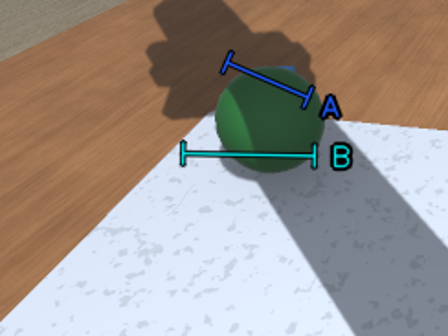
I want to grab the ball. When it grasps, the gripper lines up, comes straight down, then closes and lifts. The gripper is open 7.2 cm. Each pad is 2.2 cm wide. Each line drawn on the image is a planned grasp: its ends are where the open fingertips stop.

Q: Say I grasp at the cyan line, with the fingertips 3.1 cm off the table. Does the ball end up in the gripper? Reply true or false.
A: false
